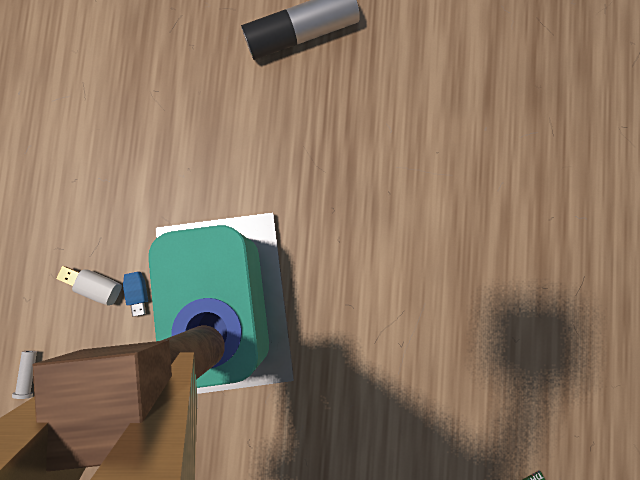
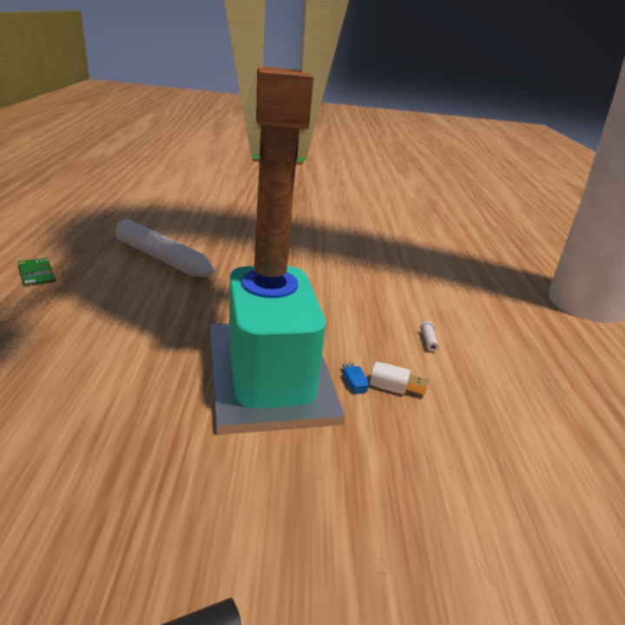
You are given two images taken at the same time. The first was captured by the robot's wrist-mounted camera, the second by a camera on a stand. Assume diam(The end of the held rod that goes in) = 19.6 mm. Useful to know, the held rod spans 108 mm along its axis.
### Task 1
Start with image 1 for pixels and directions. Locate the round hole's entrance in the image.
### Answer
(206, 333)

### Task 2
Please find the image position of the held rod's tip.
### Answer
(203, 346)

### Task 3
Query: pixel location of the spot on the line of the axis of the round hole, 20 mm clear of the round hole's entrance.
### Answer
(195, 337)

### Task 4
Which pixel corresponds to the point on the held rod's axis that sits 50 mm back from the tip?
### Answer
(167, 367)

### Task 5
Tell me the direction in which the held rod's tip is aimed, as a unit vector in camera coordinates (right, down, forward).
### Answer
[0.01, 0.08, 1.00]

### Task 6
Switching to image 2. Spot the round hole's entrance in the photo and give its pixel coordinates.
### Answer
(270, 281)

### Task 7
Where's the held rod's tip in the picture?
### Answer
(270, 269)

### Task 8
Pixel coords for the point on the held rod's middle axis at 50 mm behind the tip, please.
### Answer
(276, 186)

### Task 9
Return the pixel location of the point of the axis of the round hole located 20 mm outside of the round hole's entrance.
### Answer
(272, 250)

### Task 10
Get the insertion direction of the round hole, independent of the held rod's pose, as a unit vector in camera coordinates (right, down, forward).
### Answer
[-0.09, 0.85, 0.52]

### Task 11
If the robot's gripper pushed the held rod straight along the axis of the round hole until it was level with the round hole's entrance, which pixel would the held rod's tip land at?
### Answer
(270, 276)

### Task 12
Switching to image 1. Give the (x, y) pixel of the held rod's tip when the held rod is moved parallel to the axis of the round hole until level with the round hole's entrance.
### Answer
(206, 345)

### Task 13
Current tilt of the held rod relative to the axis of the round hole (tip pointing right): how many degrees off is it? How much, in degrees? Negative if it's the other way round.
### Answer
0.6

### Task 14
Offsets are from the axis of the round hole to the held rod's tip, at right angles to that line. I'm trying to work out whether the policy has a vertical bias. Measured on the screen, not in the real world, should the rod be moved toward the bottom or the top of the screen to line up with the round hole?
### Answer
Top

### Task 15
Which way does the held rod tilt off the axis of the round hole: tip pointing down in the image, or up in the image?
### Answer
up

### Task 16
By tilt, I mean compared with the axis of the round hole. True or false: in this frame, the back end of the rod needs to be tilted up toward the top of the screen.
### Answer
True

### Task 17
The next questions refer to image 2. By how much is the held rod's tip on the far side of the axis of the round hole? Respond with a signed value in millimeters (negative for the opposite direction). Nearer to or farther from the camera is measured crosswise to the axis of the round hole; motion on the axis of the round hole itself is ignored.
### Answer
5.9

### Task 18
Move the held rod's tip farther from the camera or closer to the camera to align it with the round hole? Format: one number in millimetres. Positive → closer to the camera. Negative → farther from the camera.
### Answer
5.9

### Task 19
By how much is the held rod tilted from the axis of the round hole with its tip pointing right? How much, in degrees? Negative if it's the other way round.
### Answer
-0.5
